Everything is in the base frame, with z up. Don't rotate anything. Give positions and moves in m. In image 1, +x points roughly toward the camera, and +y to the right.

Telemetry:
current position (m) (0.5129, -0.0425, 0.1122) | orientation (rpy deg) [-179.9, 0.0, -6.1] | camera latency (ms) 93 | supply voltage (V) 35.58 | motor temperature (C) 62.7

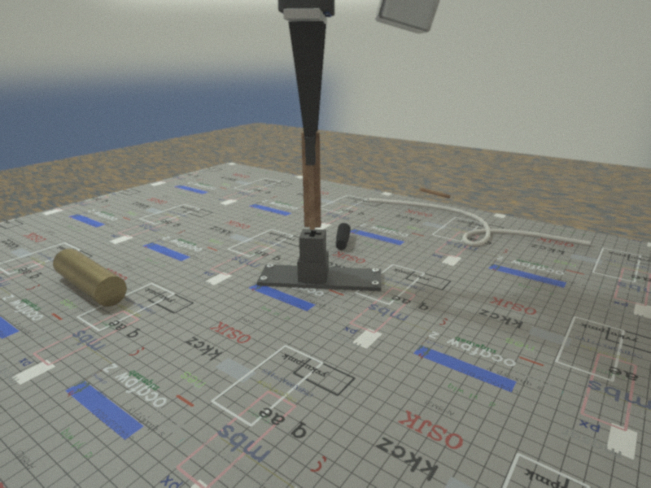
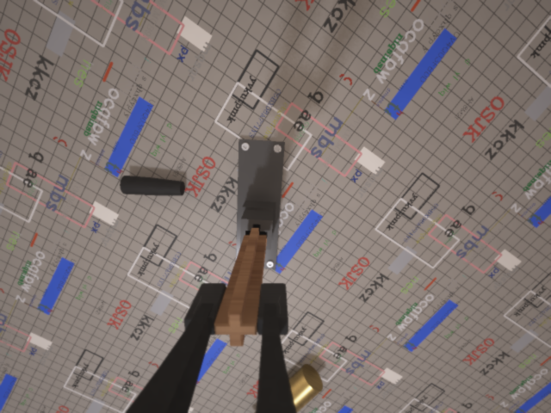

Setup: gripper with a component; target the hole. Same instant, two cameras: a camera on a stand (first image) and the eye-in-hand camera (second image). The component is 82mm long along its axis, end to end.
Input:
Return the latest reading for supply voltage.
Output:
35.58 V

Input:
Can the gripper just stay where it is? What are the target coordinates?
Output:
(0.5129, -0.0425, 0.1122)
